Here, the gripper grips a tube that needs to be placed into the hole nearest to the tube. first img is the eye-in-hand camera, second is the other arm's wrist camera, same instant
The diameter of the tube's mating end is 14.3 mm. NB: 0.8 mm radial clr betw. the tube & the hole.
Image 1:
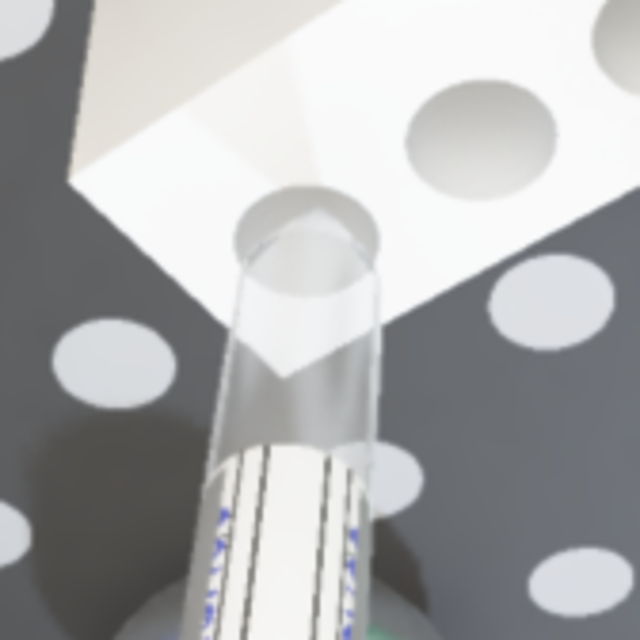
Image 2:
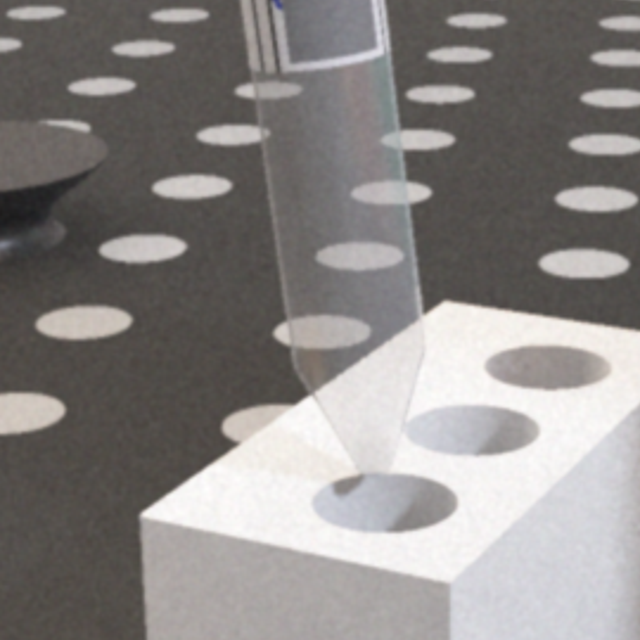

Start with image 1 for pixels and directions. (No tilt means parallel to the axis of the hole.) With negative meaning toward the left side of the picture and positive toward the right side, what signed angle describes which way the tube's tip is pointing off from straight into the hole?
+4°
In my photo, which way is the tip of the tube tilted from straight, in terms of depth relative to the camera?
Away from the camera
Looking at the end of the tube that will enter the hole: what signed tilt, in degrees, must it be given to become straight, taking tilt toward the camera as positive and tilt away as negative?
7°
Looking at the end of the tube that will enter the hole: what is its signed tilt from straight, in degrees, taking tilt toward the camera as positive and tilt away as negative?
-7°
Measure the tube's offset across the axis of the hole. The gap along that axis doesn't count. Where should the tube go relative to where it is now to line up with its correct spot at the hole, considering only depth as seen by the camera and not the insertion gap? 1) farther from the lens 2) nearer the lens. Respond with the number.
1
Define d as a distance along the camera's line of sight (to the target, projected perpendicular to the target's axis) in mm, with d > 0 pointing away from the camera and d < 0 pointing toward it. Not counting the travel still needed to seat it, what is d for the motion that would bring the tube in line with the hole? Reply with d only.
4
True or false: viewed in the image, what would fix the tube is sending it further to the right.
False
